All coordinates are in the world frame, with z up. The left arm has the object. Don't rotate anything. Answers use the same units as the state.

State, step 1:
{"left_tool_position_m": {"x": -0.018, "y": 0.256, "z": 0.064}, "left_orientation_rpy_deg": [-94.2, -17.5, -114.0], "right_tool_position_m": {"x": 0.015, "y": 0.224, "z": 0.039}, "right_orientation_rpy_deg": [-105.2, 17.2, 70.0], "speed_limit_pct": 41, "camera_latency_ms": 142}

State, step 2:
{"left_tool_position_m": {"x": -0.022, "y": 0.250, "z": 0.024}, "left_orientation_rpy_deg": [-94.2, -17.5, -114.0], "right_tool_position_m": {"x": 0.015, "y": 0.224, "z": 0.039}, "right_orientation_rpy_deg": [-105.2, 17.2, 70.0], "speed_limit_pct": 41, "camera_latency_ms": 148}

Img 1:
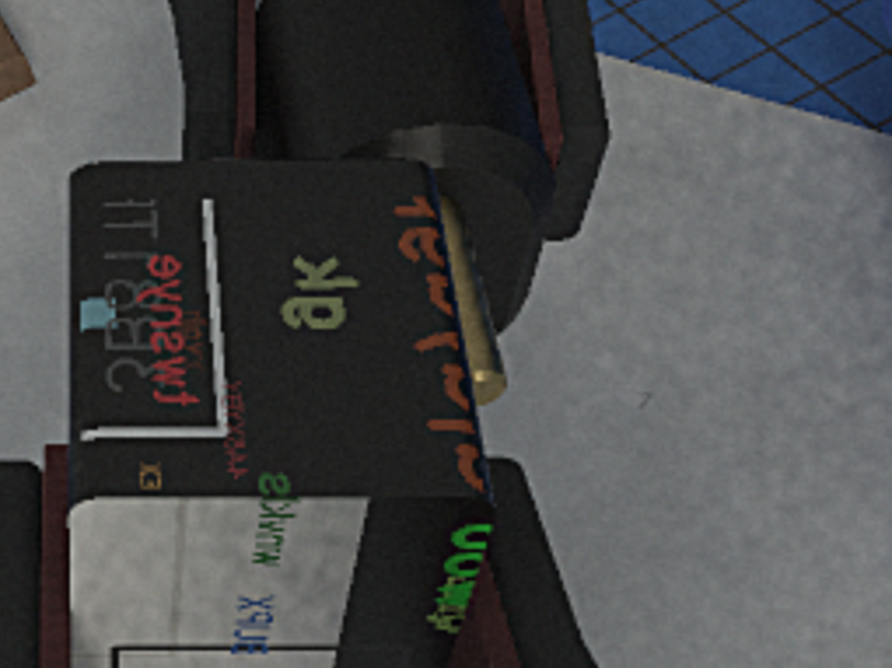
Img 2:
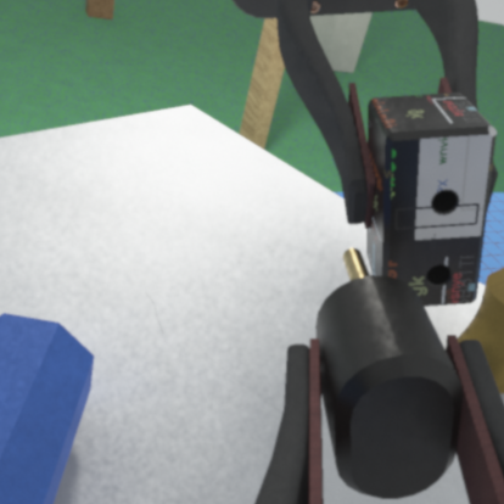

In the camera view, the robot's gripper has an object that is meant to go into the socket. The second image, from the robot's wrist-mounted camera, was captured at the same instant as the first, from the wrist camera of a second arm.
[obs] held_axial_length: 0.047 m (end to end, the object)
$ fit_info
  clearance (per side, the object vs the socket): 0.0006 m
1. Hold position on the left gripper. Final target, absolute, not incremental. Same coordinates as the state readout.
{"x": -0.022, "y": 0.250, "z": 0.024}
